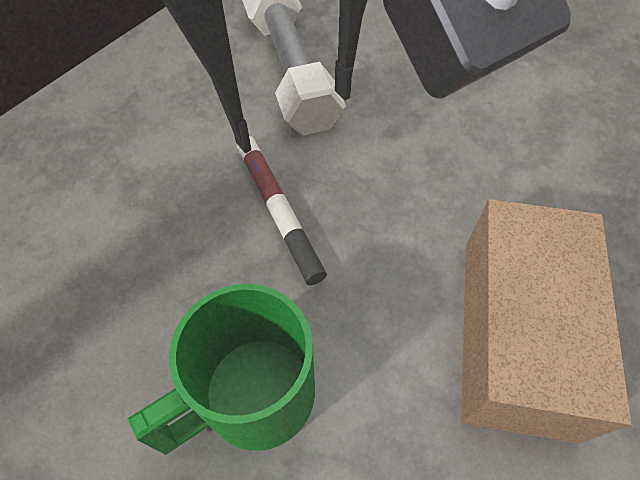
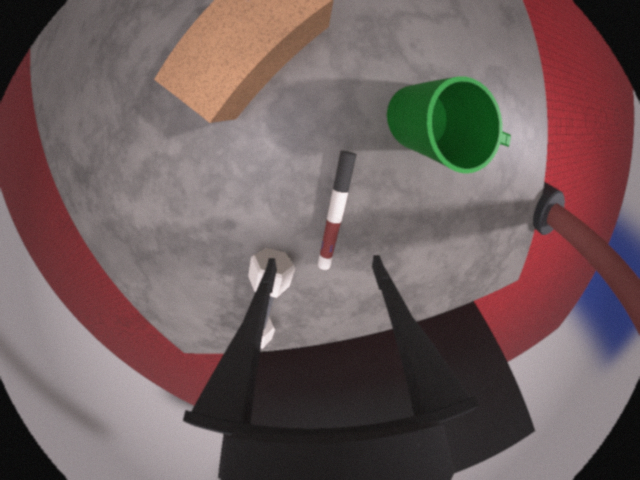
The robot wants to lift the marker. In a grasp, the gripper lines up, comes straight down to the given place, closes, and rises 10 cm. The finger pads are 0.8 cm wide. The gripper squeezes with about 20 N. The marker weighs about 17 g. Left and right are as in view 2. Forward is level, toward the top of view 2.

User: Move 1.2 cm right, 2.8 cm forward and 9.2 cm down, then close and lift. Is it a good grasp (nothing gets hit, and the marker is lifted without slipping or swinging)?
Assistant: Yes.

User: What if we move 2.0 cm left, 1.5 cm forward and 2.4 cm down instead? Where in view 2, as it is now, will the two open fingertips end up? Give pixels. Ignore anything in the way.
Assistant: [253, 229] and [342, 227]

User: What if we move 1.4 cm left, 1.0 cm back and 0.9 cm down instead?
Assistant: [261, 266] and [350, 264]
